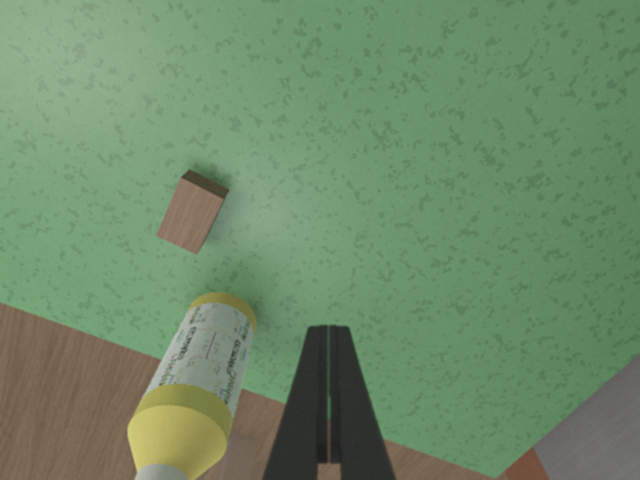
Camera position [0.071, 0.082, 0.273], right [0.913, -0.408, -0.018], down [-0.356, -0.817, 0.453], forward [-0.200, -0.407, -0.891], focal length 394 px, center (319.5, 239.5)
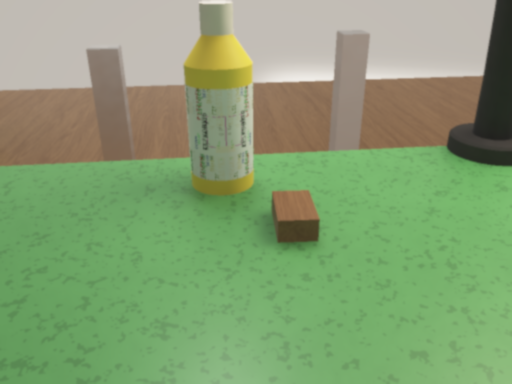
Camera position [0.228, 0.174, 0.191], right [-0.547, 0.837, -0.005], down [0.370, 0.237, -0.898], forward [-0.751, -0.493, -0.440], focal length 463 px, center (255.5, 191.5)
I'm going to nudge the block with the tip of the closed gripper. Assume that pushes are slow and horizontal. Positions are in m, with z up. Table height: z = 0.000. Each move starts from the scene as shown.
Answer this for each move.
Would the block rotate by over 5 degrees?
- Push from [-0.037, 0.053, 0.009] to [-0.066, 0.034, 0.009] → Yes
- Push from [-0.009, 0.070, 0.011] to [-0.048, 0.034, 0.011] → No
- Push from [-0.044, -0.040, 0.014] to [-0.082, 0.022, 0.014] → Yes
